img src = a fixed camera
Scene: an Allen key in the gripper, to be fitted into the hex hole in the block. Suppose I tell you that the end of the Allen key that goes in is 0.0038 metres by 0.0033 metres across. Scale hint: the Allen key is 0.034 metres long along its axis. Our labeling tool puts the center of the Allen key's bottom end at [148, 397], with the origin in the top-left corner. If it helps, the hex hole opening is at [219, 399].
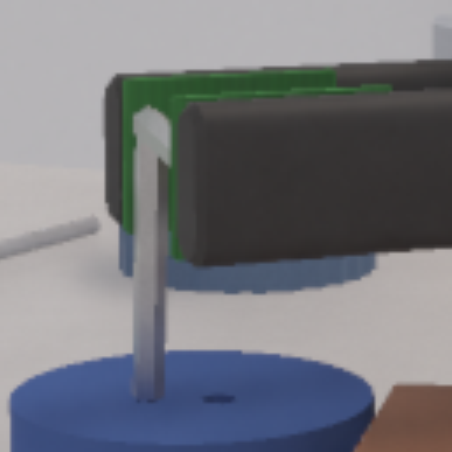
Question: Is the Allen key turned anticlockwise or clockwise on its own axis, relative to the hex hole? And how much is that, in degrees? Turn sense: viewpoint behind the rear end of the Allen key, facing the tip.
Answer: Unclear from this view: probably between 1 degree clockwise and 48 degrees anticlockwise. A closer look or another angle would help.
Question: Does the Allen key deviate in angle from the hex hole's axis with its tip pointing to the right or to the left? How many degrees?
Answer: 2 degrees left
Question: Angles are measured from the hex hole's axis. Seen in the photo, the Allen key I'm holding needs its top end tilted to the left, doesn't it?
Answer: Yes
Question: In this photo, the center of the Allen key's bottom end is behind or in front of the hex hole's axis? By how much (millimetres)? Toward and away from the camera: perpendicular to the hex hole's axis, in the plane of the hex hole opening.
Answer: 0.0 mm
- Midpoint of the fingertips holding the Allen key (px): [147, 167]
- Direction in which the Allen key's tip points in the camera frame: [-0.04, 0.95, 0.30]
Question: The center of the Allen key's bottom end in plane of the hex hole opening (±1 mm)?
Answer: Yes
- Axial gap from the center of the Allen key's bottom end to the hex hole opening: 0.4 mm
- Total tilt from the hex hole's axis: 9 degrees
